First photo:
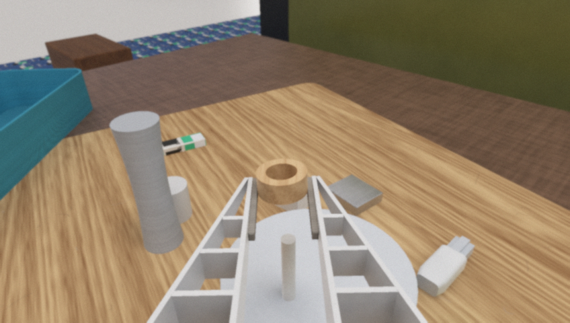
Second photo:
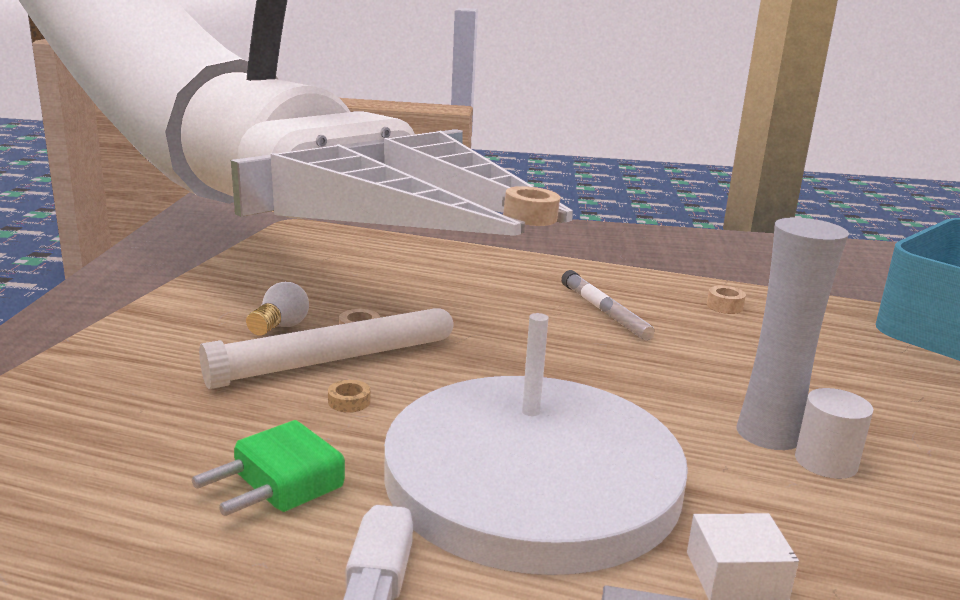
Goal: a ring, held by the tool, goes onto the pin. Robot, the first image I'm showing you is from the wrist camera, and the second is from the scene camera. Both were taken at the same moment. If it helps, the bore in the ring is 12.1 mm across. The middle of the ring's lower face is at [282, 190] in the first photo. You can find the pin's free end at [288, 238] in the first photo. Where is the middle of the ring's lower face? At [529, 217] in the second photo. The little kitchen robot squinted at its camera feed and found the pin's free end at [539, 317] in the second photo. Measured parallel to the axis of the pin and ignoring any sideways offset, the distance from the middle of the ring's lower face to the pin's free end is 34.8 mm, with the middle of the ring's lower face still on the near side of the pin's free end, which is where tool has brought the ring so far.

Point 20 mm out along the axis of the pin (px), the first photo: [287, 204]
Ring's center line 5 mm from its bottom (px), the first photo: [282, 179]
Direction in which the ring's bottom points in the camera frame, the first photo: [0.06, 0.87, 0.49]
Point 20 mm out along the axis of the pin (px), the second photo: [543, 265]
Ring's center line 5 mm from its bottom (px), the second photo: [531, 204]
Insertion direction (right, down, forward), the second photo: [-0.05, 0.92, 0.38]
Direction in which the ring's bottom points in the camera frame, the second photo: [-0.11, 0.92, 0.38]
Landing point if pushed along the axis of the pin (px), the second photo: [523, 306]
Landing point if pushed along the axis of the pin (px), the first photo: [284, 255]
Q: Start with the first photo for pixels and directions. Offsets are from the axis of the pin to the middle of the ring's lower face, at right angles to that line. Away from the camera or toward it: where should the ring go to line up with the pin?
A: Away from it
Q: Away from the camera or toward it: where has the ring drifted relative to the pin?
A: Toward it
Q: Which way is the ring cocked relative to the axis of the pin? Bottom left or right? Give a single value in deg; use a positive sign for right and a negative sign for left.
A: +2.5
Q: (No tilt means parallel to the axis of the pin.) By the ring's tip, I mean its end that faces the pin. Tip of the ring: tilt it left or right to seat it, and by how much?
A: Left by 2.5°
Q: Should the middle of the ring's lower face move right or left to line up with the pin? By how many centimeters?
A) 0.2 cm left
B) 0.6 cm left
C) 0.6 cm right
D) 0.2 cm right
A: D
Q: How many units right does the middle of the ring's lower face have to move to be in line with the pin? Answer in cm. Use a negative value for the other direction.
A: +0.2
